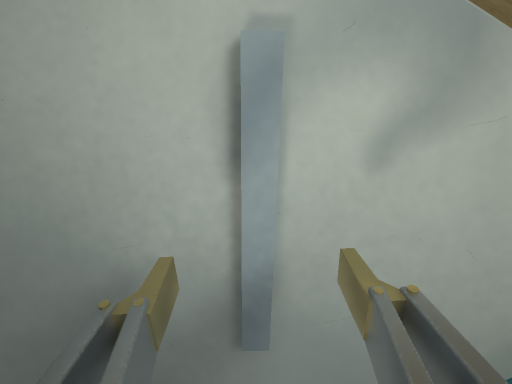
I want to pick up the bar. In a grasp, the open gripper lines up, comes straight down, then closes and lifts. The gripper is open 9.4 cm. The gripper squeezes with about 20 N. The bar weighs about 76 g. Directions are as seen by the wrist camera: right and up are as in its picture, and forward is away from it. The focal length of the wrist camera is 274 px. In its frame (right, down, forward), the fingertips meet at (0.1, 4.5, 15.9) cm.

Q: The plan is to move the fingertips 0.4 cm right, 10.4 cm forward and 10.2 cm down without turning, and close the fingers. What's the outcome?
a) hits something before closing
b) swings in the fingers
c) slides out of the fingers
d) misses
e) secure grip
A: e

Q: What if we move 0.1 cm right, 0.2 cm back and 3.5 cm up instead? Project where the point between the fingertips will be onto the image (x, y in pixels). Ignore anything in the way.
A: (259, 209)

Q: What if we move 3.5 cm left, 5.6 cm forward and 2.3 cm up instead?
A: (212, 219)
